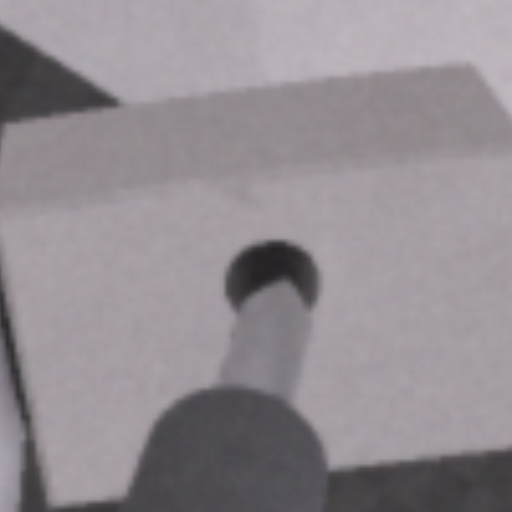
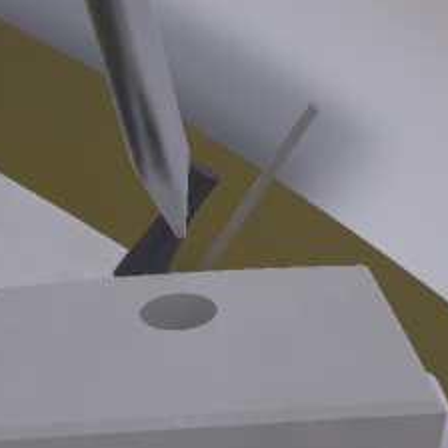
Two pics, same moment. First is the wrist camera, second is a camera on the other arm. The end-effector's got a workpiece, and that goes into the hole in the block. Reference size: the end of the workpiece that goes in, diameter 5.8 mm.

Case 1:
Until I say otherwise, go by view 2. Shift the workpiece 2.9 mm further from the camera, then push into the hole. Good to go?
Not yet. That move goes the wrong way. Tilt the workpiece's rear end 10.4 degrees to the right, pivoting on its tip. Shift the workpiece 2.9 mm nearer to the camera. Then slide it straight in.
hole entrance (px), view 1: (272, 284)
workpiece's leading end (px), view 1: (285, 282)
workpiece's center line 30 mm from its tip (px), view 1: (241, 445)
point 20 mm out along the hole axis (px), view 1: (293, 378)
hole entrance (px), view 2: (178, 310)
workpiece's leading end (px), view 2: (181, 236)
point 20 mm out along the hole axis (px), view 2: (166, 125)
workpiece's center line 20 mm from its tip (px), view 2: (131, 52)
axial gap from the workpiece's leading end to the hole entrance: 7.3 mm
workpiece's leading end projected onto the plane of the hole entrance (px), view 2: (185, 297)
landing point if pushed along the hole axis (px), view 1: (277, 252)
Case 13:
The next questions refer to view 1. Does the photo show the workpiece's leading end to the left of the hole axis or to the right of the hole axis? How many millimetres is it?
right, 1.1 mm
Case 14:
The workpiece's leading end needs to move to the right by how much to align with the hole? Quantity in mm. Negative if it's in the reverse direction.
-1.1
